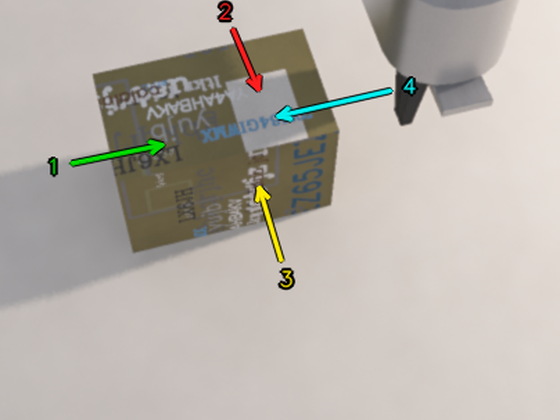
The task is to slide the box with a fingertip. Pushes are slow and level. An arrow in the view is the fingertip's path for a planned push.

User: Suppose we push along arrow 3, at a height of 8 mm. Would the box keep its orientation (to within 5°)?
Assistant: No.
